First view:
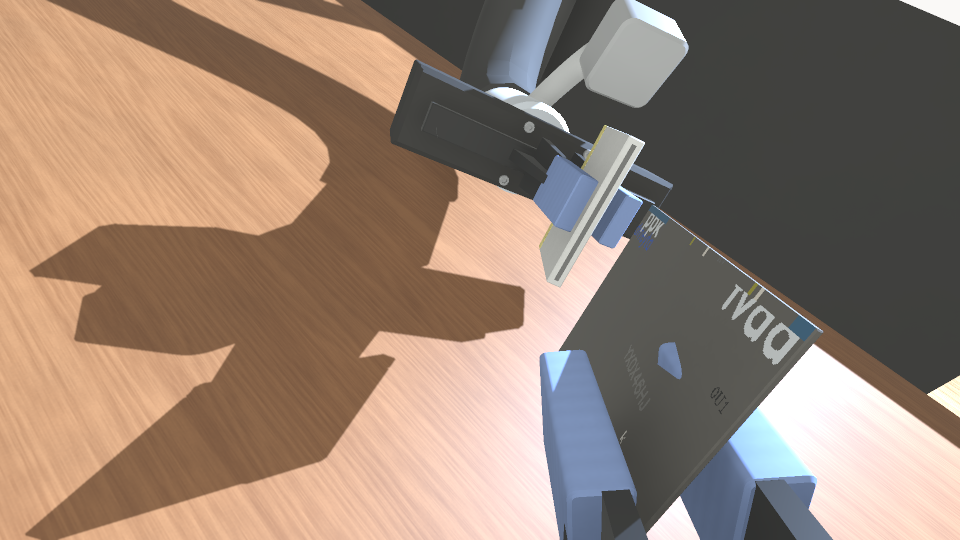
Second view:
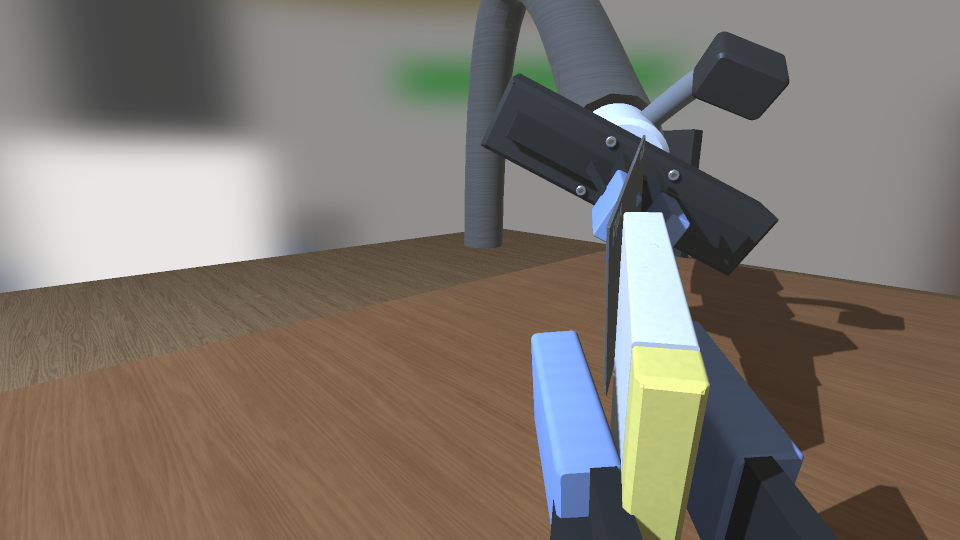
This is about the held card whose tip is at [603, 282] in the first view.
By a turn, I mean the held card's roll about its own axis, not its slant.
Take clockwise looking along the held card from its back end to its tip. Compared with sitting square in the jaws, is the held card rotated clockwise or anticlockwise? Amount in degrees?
clockwise, 32 degrees
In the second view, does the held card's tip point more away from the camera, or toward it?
toward
